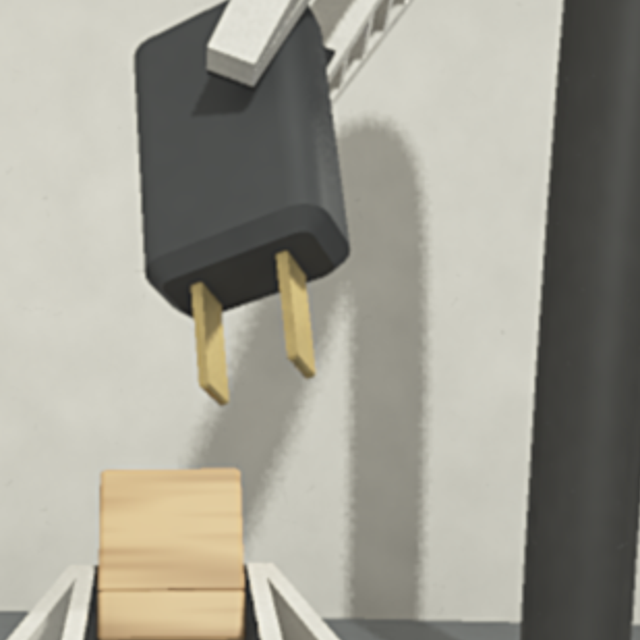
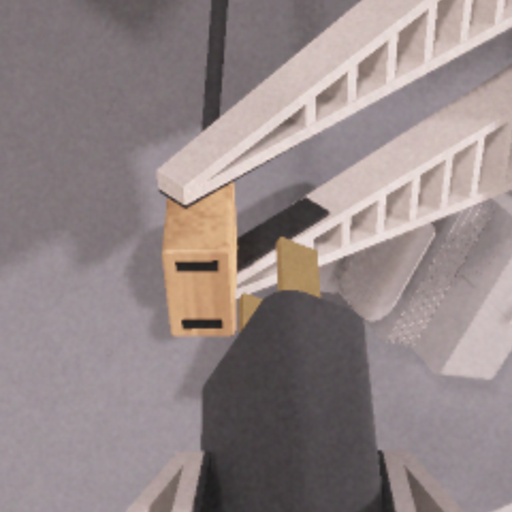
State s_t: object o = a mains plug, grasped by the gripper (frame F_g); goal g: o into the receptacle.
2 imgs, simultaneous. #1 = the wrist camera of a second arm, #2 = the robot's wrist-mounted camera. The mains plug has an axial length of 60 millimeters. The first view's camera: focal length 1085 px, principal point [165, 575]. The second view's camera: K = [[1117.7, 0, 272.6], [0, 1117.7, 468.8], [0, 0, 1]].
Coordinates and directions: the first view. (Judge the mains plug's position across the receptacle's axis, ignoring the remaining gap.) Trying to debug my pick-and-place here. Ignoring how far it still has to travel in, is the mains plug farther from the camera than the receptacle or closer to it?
Closer
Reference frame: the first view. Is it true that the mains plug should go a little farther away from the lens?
Yes
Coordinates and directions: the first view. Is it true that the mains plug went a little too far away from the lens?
No
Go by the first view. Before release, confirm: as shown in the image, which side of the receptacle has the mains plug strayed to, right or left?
Right
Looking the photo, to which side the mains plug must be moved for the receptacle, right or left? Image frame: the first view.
Left
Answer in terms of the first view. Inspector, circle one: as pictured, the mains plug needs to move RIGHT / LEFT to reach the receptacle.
Left
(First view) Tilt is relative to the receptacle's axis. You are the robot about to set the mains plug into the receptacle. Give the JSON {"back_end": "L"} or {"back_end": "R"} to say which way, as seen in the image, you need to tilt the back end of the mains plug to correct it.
{"back_end": "R"}
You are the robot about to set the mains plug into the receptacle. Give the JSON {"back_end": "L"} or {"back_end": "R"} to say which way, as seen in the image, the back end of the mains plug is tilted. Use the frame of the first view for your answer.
{"back_end": "L"}
